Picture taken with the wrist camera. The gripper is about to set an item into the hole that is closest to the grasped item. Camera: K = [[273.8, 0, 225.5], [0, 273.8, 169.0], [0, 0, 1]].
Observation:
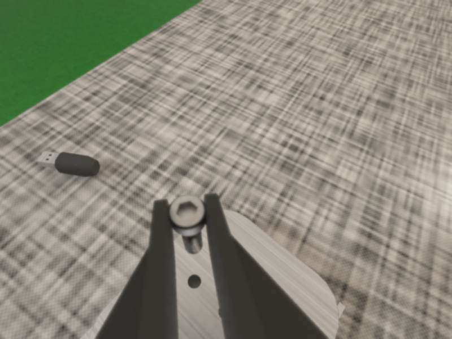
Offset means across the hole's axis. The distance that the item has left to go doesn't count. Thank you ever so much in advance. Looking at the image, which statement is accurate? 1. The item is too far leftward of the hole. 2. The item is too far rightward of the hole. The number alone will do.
2

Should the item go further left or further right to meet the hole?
left

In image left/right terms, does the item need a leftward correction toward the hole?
Yes

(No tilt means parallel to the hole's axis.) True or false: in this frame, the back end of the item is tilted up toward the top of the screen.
False

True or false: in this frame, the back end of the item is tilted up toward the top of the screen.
False

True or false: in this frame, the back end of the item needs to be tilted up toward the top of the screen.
True
